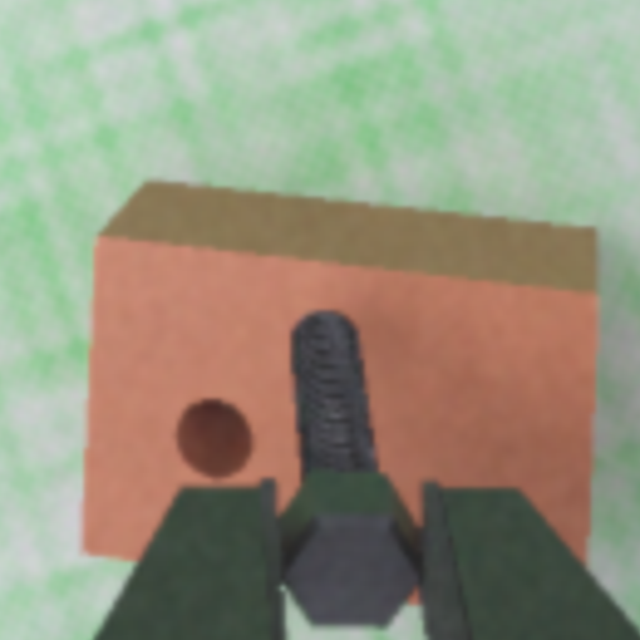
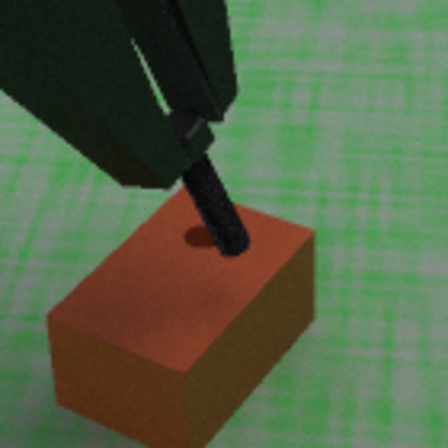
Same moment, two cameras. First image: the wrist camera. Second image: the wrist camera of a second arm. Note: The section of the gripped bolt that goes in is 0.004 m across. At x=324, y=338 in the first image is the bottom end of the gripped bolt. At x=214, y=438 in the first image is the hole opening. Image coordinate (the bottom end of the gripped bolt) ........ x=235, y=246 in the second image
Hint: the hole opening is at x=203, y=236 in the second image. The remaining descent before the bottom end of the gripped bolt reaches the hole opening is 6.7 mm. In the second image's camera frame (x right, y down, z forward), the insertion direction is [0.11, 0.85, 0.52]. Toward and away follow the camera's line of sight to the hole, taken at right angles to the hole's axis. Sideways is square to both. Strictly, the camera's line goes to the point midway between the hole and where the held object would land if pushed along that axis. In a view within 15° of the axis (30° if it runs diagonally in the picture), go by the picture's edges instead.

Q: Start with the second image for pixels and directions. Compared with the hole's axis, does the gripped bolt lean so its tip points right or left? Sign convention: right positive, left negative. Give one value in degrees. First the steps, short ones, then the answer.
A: Tip at x=235, y=246
10 mm back along its center line: x=201, y=181
If it were straight, that would be at x=232, y=174
The difference has a component of 31.1 px left
At about 9.1 px/mm, that's 31.1 / 9.1 = 3.4 mm
Its back end leans asin(3.4 / 10) = 20° that way, so its tip points right
=> 20
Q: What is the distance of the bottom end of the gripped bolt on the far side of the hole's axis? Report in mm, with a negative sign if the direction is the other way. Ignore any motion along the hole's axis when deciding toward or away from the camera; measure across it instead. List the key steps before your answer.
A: The second image: tip at x=235, y=246, hole at x=203, y=236
The first image: tip at x=324, y=338, hole at x=214, y=438
Let g be the gap along the axis, d the offset away from the second image's camera, and s the offset to the right in the second image
s ≈ 3.7 mm
In the second image it looks -1.2 mm out along the axis: 0.79 g + 0.61 d - 0.01 s = -1.2
In the first image it looks 2.9 mm across the axis (right is positive): -0.56 d - 0.83 s = 2.9
Solving: g = 6.8 mm, d = -10.7 mm
=> -10.7
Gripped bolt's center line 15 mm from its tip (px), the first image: x=346, y=529
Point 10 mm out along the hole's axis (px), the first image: x=180, y=508
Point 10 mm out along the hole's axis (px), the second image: x=199, y=169
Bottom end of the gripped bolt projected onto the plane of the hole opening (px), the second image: x=237, y=292
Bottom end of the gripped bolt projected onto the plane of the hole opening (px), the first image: x=339, y=300
